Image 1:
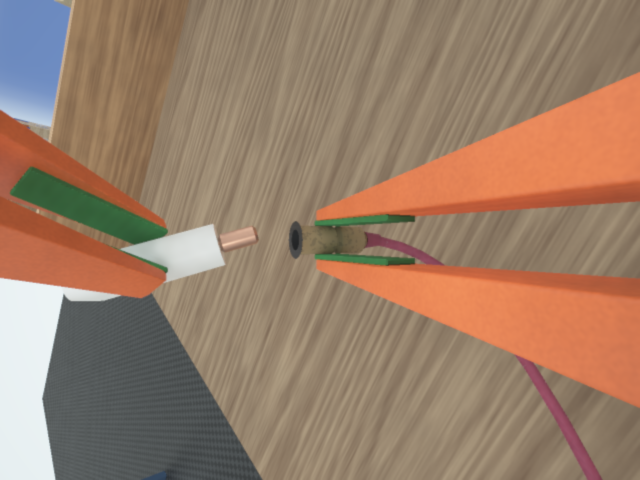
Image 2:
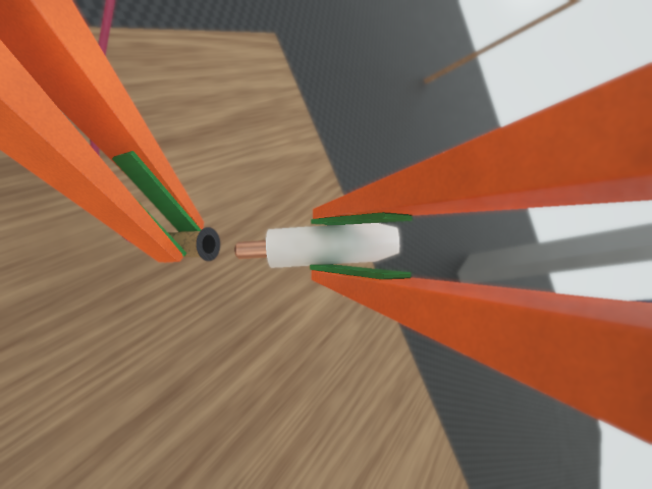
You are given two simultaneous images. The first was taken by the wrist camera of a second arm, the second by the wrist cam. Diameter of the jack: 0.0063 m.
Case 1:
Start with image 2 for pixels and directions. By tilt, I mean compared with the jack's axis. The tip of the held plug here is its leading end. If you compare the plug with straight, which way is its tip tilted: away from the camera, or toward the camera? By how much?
Toward the camera, 21 degrees
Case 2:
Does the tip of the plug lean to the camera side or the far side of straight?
It leans to the camera side, by 21°.
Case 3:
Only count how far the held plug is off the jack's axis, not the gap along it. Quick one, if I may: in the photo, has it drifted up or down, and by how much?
Down, 2.2 mm
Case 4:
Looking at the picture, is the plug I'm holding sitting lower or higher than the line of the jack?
lower
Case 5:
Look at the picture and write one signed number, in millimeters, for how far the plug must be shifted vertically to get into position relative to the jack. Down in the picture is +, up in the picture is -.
-2.2 mm
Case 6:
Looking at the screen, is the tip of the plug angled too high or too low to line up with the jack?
Too low
